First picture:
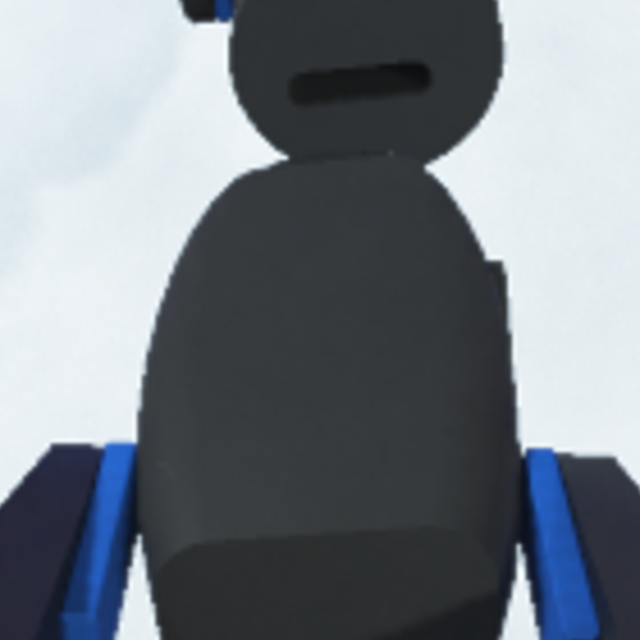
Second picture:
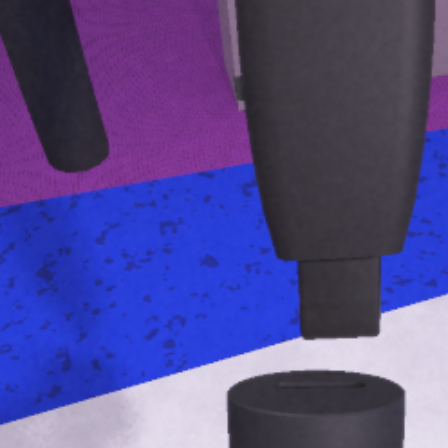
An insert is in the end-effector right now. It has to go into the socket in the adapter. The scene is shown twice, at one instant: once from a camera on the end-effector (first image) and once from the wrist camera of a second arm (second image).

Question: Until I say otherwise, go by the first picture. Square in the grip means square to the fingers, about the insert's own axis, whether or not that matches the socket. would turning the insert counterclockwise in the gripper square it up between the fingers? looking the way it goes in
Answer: no

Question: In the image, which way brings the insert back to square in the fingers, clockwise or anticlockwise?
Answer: clockwise

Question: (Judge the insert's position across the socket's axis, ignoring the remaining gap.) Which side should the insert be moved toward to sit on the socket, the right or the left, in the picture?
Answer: right

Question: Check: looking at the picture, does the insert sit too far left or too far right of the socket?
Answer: Too far left

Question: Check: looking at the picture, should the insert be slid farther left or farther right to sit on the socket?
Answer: Farther right

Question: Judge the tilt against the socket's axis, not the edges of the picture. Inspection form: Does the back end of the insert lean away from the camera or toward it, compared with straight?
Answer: The back end leans 9° toward the camera.

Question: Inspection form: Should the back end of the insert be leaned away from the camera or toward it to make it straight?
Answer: The back end should be leaned 9° away from the camera.

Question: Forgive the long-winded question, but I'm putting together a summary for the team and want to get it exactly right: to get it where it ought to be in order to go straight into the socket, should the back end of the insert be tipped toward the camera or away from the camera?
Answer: Away

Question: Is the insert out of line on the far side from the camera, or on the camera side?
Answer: On the far side from the camera, 6.7 mm.

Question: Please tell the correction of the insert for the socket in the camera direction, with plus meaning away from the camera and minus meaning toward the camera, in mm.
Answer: -6.7 mm
